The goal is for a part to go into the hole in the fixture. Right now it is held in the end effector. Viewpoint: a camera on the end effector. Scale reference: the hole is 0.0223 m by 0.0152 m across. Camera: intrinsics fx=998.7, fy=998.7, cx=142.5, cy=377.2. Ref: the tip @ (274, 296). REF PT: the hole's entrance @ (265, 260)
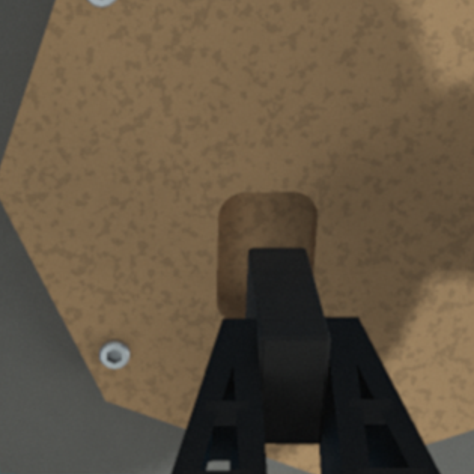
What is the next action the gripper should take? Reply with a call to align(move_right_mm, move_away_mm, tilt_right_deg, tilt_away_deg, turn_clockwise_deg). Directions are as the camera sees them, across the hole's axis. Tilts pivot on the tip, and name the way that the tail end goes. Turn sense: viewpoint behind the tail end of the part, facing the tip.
align(-0.3, 1.7, 0, 0, 0)
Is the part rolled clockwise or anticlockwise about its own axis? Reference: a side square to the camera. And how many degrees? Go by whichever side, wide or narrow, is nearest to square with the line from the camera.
12 degrees clockwise
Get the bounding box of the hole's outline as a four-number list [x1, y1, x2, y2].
[215, 192, 319, 323]
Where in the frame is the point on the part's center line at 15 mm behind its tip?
(283, 346)
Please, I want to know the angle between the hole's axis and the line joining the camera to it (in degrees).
24
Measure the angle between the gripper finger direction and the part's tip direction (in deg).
37
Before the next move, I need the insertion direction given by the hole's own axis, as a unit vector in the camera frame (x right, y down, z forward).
[0.03, -0.51, 0.86]
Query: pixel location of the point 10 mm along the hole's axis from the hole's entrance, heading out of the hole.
(270, 287)
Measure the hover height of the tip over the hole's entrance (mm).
16.5
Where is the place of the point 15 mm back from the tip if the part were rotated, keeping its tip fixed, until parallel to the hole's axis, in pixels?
(283, 346)
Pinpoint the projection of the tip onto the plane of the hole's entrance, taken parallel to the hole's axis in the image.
(266, 249)
